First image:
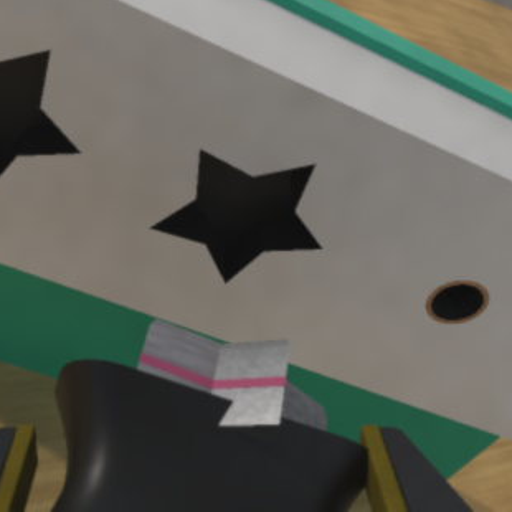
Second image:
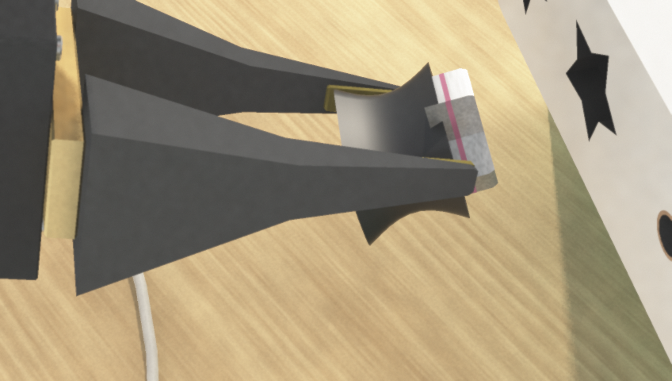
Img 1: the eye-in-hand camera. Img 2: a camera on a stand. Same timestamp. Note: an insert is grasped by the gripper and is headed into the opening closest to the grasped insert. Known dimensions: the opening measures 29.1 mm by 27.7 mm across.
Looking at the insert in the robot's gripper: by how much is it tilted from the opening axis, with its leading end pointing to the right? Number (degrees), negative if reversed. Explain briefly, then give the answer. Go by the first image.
Leading end at (224, 374)
10 mm back along its center line: (209, 446)
If it were straight, that would be at (226, 441)
The difference has a component of 17.3 px to the left
At about 7.9 px/mm, that's 17.3 / 7.9 = 2.2 mm
Its back end leans asin(2.2 / 10) = 13° that way, so its leading end points to the right
Answer: 13
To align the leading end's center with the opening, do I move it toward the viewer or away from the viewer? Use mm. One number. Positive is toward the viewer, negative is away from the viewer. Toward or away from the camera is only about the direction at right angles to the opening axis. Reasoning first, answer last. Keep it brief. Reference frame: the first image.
The first image: leading end at (224, 374), opening at (242, 217)
The second image: leading end at (483, 128), opening at (590, 85)
Let g be the gap along the axis, d the offset away from the first image's camera, and s the offset to the right in the first image
s ≈ -4.0 mm
In the first image it looks 21.1 mm out along the axis: 0.66 g + 0.75 d + 0.02 s = 21.1
In the second image it looks 25.3 mm out along the axis: 0.94 g + 0.12 d - 0.33 s = 25.3
Solving: g = 24.7 mm, d = 6.5 mm
Answer: 6.5
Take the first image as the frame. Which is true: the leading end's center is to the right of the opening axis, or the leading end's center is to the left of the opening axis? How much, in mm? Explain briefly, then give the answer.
Leading end at (224, 374), opening at (242, 217)
Gap along the axis ≈ 24.9 mm
Pushed straight in, it lands at (219, 247)
Its miss has a component of 24.4 px to the left
Scale that way ≈ 6.15 px/mm
Offset = 24.4 / 6.15 = 4.0 mm
Answer: left, 4.0 mm
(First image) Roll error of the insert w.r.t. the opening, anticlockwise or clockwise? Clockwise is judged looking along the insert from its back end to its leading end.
anticlockwise
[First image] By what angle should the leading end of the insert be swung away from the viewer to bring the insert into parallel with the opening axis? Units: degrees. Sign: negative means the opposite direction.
9
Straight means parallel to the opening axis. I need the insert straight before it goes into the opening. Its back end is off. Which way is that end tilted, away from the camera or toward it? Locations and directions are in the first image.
Away from the camera.
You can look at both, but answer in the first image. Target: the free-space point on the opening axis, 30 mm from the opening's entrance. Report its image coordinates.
(254, 375)
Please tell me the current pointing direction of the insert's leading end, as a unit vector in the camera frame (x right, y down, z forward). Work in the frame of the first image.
[0.21, -0.67, 0.71]
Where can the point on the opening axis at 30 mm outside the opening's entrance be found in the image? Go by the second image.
(464, 112)
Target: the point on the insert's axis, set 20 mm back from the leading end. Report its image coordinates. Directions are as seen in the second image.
(398, 152)
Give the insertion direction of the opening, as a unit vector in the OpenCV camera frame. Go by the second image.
[0.97, -0.21, 0.14]
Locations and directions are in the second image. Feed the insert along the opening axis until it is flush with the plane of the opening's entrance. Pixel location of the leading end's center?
(585, 106)
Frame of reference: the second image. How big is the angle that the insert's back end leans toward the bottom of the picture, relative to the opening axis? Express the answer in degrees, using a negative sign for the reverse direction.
4
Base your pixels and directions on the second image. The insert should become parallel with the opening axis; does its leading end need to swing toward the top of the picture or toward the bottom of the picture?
down
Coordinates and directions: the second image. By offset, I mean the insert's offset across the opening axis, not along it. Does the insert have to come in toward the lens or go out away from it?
in
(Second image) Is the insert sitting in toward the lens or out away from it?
out
